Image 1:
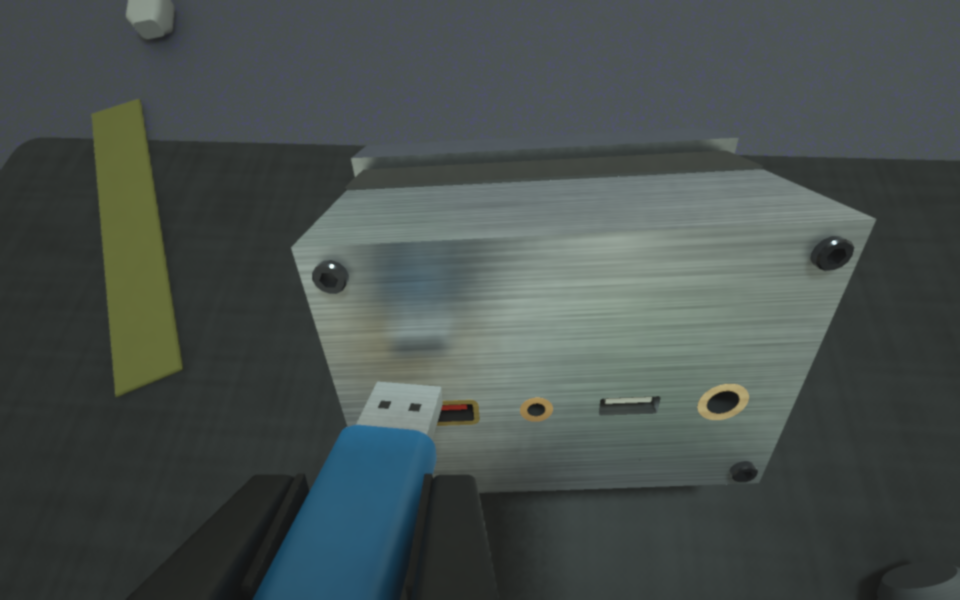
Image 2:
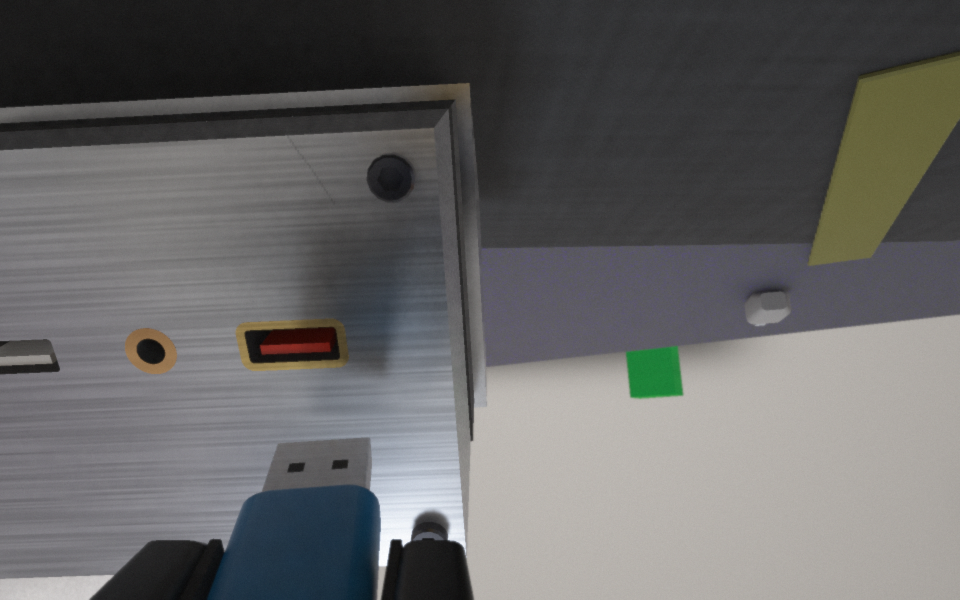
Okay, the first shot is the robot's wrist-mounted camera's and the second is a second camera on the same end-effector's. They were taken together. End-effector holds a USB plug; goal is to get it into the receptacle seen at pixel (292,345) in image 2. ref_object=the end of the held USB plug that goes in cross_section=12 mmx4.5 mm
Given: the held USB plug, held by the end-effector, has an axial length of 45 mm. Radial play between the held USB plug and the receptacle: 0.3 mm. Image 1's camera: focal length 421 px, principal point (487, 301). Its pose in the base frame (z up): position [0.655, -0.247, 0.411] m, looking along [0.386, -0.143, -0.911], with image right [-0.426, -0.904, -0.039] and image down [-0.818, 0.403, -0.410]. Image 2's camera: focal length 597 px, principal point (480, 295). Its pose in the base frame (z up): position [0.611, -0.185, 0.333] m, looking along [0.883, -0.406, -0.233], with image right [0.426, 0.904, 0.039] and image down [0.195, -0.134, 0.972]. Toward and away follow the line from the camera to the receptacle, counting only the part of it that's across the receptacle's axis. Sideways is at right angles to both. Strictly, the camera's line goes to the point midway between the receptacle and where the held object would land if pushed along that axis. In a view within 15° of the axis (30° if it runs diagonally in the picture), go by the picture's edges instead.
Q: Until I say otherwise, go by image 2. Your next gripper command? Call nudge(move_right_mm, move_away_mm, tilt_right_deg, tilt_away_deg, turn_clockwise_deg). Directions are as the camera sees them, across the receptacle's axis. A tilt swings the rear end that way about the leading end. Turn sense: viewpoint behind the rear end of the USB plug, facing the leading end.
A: nudge(-10.5, -8.6, -6, 4, -3)

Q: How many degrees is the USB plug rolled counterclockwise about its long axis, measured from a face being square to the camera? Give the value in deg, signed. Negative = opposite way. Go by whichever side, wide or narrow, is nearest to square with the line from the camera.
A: 14.7
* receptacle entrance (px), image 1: (444, 413)
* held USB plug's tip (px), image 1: (410, 392)
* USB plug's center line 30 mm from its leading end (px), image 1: (343, 562)
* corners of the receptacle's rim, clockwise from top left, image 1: (413, 405), (472, 403), (474, 420), (416, 422)
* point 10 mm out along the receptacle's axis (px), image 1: (440, 451)
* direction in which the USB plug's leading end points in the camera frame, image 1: [0.12, -0.52, 0.85]
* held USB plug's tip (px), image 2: (325, 453)
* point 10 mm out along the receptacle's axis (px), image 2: (268, 381)
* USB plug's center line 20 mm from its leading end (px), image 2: (301, 571)
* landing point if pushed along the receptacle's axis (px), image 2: (337, 424)
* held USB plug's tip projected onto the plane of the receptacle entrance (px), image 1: (415, 367)

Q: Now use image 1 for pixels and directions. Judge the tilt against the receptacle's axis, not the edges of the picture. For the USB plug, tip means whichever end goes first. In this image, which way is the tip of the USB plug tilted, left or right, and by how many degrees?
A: Right, 6.8 degrees
